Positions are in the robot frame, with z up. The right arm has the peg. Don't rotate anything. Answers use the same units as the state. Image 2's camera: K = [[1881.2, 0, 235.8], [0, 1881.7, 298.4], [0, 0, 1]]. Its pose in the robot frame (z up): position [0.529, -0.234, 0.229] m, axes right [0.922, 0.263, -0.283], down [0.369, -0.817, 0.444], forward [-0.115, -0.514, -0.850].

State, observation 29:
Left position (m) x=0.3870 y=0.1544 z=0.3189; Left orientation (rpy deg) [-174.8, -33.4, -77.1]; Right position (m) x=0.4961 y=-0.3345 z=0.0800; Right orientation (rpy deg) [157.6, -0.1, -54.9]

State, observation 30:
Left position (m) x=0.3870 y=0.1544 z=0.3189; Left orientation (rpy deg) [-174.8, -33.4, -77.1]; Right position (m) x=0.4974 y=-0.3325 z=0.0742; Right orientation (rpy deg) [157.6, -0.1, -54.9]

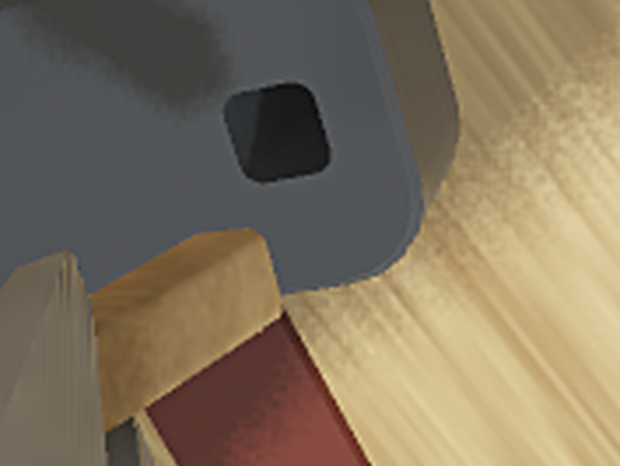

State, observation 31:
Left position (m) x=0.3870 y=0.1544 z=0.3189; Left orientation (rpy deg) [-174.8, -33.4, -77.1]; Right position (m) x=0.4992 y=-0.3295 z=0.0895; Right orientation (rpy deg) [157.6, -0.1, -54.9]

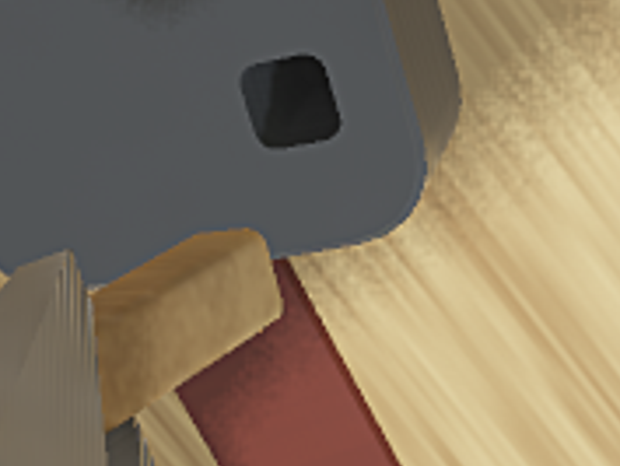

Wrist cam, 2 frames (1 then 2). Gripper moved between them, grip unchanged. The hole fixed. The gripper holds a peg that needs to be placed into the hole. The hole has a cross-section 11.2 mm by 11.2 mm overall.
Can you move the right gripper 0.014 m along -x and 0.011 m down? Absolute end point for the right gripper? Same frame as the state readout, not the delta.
x=0.4852 y=-0.3295 z=0.0785
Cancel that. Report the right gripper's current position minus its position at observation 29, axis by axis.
x=0.0031 y=0.0050 z=0.0095
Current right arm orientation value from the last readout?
[157.6, -0.1, -54.9]
